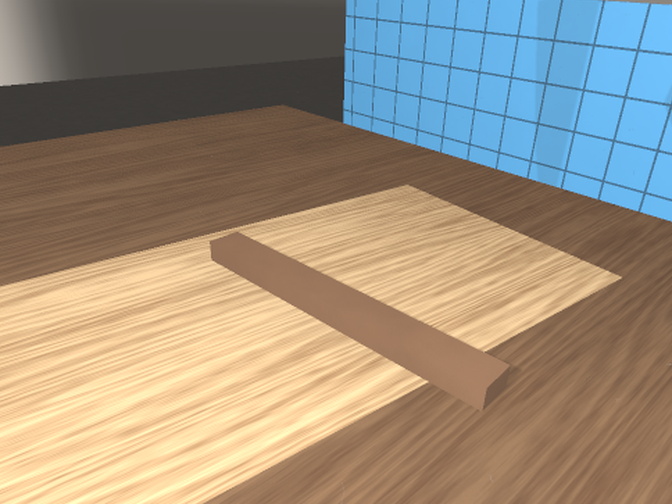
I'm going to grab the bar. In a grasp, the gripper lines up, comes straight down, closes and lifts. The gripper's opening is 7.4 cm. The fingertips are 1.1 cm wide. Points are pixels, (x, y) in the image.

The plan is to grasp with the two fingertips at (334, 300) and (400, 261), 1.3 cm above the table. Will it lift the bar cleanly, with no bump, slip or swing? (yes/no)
no
